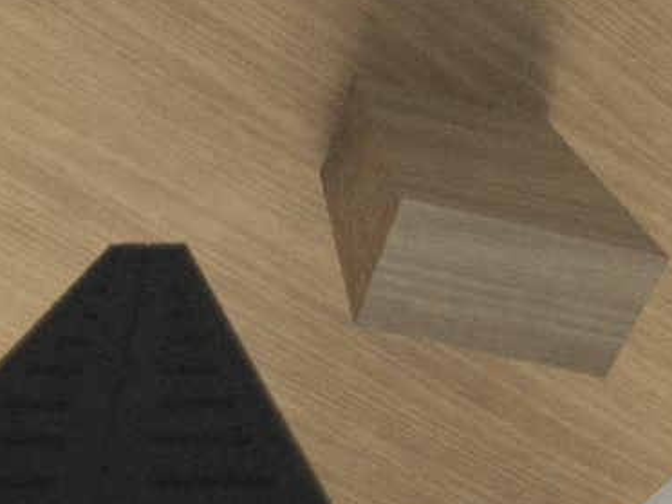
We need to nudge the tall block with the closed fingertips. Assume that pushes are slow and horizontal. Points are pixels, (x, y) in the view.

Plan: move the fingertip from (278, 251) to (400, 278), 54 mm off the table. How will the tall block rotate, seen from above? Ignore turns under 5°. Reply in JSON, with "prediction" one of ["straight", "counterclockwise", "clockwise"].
{"prediction": "counterclockwise"}
